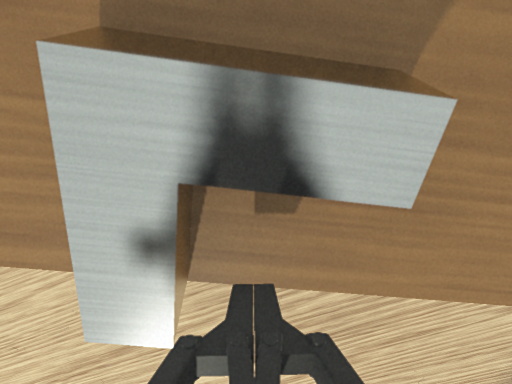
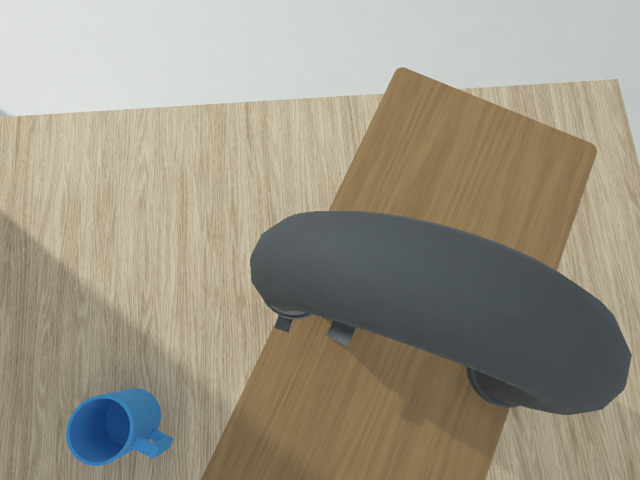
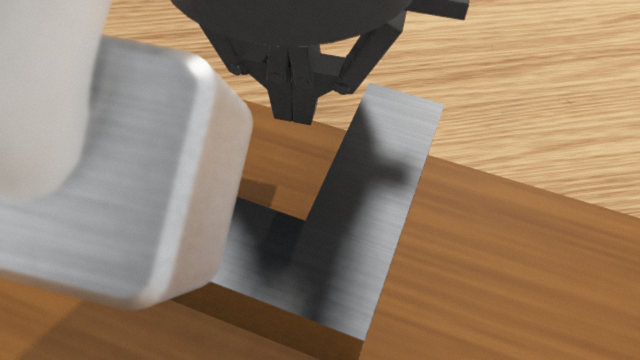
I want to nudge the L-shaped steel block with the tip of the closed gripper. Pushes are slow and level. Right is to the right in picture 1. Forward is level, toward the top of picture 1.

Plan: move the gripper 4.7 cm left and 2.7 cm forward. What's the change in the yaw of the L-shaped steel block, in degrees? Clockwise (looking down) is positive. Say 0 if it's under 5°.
37

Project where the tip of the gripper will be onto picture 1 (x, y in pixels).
[119, 240]

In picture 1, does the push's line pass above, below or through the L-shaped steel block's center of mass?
Below it
